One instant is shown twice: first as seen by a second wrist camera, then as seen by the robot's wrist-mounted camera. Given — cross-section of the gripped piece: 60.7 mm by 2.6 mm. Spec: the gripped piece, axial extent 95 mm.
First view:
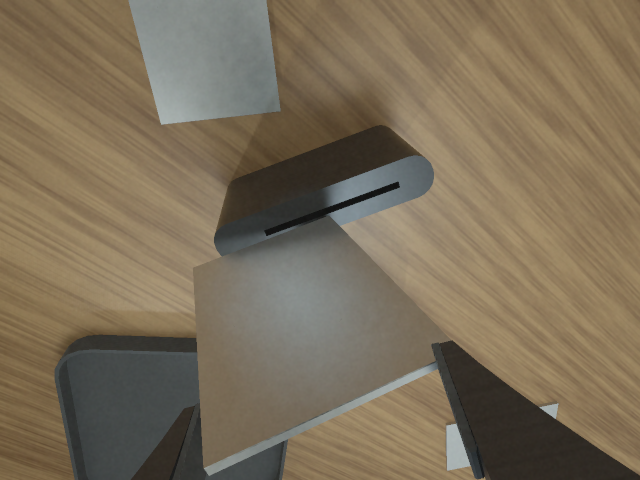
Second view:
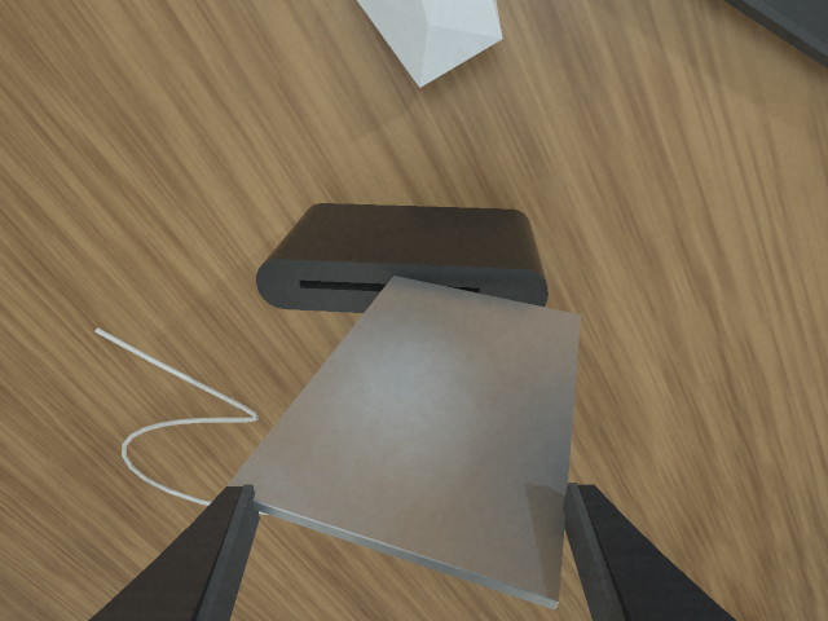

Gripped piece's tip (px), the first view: (263, 243)
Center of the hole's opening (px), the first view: (331, 209)
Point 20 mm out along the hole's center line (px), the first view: (338, 229)
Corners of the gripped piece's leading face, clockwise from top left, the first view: (192, 267), (329, 215), (330, 220), (195, 272)
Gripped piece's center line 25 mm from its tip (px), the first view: (275, 269)
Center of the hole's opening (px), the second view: (388, 288)
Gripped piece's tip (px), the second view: (483, 297)
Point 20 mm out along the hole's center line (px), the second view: (379, 317)
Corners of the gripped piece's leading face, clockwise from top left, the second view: (394, 275), (580, 314), (578, 321), (393, 282)
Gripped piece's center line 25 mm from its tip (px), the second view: (466, 337)
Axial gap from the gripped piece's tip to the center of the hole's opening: 6.3 mm
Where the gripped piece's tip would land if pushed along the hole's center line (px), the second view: (482, 288)
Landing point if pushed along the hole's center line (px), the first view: (264, 236)

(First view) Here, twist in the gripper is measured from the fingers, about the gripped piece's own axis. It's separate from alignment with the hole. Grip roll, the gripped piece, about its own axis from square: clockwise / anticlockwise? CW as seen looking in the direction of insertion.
Clockwise

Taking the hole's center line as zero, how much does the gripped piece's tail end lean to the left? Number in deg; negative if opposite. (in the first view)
-11

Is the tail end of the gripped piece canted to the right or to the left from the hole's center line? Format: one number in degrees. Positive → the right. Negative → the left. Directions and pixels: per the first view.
11

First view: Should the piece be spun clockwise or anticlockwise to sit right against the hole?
anticlockwise

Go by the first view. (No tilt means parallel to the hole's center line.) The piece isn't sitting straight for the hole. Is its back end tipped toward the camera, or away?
Toward

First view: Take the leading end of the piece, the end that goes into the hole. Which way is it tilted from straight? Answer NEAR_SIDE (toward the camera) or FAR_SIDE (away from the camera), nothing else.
FAR_SIDE

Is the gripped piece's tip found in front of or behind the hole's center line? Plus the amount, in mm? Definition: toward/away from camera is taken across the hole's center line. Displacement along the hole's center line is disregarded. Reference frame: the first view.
8.7 mm behind

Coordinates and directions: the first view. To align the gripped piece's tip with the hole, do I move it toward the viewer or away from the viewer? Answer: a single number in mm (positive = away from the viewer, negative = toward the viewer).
-8.7

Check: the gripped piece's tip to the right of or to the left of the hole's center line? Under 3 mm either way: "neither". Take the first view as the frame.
Left
